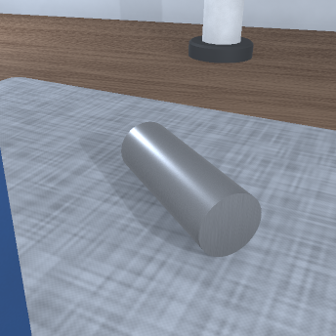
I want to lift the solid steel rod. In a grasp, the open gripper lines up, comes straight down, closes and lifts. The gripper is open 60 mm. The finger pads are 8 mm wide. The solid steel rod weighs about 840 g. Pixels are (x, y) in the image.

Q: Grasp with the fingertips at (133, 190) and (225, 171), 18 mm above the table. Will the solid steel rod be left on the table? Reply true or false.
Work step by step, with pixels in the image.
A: Way in: clear.
The fingers overlap it by 19 mm from their tips.
Width at the pads: 36 mm
Once gripped, the pads press on it head-on.
Weight: about 840 g
Center of mass: (181, 180), 1 mm horizontally from the middle of where it's gripped
The pads can hold that.
Answer: false
